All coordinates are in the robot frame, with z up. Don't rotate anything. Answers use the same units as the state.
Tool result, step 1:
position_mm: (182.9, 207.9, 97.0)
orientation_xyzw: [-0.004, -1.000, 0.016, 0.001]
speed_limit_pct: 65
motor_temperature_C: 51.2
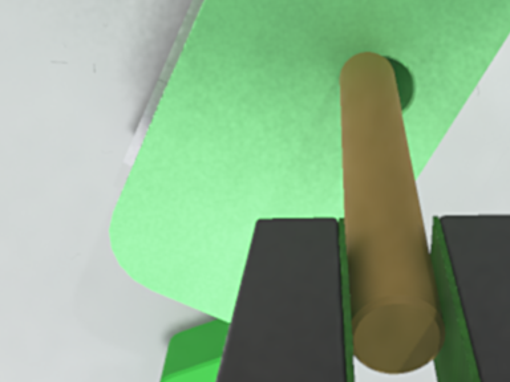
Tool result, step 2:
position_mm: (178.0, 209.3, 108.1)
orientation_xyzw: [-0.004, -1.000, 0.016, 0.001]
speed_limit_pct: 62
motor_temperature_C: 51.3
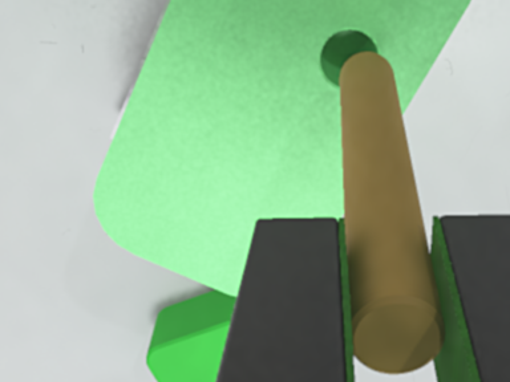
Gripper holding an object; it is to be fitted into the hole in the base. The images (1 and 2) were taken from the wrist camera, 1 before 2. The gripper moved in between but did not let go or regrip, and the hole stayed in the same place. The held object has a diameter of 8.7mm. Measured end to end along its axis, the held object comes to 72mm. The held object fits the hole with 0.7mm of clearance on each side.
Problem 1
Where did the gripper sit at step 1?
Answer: (182.9, 207.9, 97.0)
